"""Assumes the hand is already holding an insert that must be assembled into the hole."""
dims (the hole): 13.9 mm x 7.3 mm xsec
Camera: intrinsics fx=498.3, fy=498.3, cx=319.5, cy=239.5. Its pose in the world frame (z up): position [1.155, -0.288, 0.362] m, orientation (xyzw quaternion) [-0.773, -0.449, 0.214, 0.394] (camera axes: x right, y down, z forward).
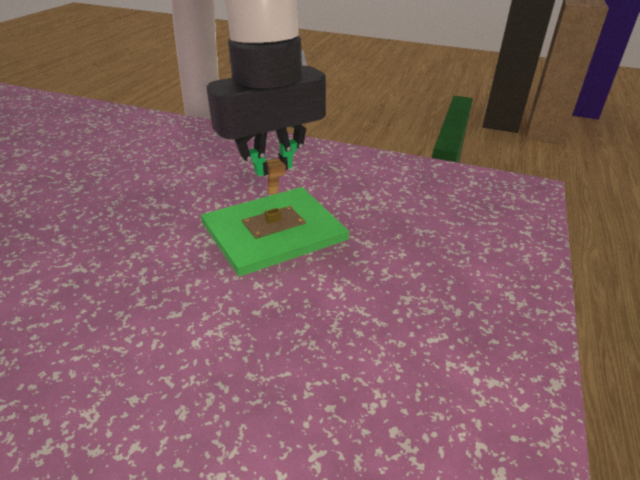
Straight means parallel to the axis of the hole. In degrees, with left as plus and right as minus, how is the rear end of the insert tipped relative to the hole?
-5°

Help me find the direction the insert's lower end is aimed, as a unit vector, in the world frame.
[-0.07, -0.06, -1.00]

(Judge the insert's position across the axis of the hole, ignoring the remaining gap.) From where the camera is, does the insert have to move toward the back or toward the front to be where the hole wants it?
back

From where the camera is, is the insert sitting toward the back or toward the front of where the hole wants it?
front

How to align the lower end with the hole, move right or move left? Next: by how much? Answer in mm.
left, 1 mm

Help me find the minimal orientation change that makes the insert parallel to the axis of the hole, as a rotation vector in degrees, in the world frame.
[3, -4, 0]

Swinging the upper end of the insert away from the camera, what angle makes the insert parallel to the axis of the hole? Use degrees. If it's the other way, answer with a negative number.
+2

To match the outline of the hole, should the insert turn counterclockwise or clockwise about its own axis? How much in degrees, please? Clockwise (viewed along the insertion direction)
Unclear from this view: somewhere between 31° clockwise and 8° counterclockwise. I'd look again from closer, or from another side.

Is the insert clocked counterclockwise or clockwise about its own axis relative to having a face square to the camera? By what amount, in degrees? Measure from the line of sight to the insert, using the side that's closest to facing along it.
Unclear from this view: probably between 12° counterclockwise and 51° counterclockwise. A closer look or another angle would help.

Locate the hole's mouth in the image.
(273, 211)

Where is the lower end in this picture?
(272, 192)

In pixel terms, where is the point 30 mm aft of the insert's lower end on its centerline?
(274, 170)

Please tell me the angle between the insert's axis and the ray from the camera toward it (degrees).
57°

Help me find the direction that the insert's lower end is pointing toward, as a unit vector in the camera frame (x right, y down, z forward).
[-0.11, 0.78, 0.62]

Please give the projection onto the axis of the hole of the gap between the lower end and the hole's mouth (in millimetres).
29 mm

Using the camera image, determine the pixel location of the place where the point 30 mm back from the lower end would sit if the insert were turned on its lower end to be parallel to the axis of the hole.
(271, 169)

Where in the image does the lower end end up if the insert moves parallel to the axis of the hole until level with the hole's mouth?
(273, 213)
